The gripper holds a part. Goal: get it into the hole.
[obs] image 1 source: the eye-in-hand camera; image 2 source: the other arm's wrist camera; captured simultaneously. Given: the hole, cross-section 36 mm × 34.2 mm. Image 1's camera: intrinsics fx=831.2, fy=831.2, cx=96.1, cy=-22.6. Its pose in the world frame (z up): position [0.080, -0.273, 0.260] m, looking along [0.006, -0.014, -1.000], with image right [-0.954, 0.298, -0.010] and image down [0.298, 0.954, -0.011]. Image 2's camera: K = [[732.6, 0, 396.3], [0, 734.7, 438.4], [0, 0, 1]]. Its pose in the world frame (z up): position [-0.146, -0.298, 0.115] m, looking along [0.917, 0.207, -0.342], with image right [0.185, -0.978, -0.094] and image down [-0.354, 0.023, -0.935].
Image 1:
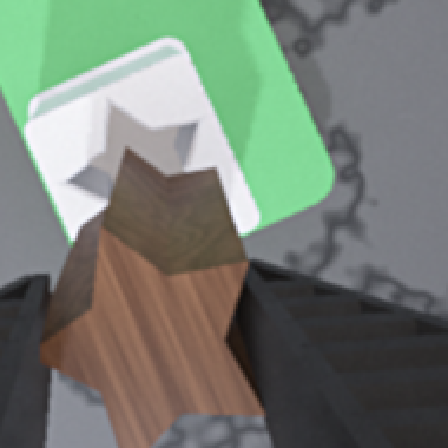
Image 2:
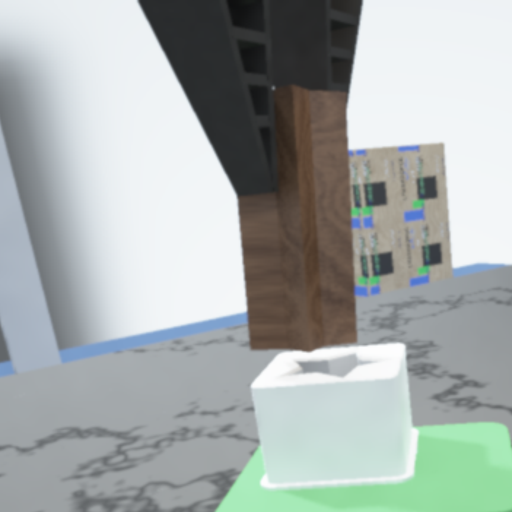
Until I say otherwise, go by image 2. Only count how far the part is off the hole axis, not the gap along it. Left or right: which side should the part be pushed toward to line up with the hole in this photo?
right

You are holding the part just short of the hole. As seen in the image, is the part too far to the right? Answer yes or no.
No

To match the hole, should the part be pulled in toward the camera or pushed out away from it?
Pulled in

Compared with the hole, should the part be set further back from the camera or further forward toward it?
Further forward

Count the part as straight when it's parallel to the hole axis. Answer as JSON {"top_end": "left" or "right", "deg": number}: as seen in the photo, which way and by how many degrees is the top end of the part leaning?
{"top_end": "right", "deg": 4}

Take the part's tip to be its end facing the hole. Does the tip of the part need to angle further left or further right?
Further right

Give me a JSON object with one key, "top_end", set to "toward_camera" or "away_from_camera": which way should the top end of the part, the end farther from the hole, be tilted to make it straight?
{"top_end": "toward_camera"}
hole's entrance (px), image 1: (141, 174)
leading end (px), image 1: (157, 218)
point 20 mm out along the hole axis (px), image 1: (146, 194)
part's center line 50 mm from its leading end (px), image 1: (155, 287)
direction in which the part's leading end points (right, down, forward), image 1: [0.08, 0.05, 1.00]
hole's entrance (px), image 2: (332, 363)
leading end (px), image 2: (302, 343)
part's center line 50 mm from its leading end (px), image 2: (291, 185)
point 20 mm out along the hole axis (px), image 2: (325, 304)
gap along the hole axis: 0.74 cm
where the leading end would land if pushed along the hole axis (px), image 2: (305, 365)
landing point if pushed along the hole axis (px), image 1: (156, 210)

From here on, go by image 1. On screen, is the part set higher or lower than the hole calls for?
lower

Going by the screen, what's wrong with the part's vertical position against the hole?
It's low
